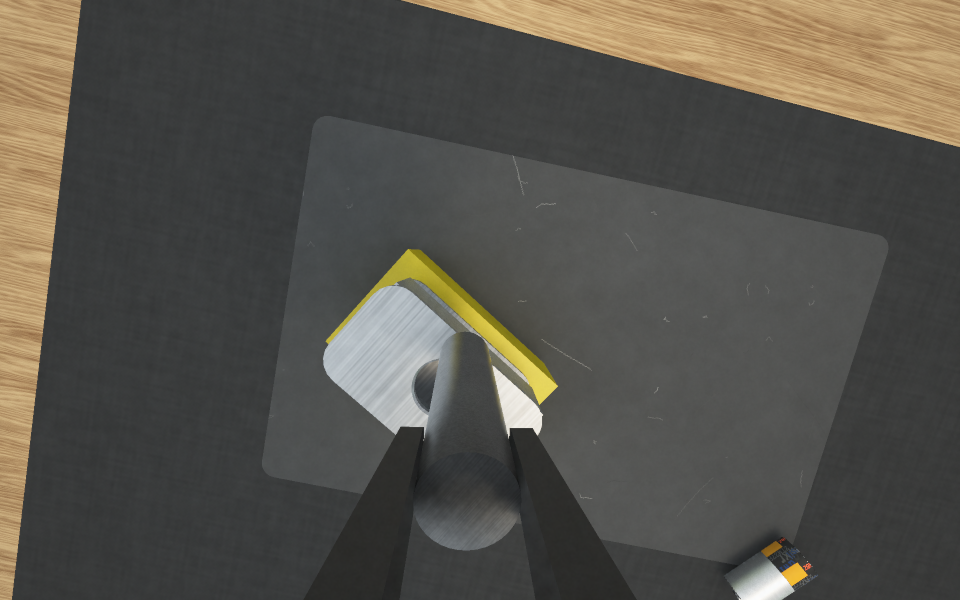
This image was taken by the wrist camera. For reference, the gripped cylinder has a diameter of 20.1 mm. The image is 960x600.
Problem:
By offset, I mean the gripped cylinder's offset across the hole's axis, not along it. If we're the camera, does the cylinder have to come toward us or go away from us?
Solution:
away from us

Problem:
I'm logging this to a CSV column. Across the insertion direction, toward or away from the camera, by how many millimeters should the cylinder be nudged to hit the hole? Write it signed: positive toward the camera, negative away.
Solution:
-20

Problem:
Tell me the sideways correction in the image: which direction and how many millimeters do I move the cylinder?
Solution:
Left, 7 mm

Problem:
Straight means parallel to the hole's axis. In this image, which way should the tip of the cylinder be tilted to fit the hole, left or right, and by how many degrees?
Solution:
Right, 2 degrees

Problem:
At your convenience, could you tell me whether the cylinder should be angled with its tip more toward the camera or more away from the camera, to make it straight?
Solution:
Away

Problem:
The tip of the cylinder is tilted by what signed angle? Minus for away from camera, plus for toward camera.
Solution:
+2°
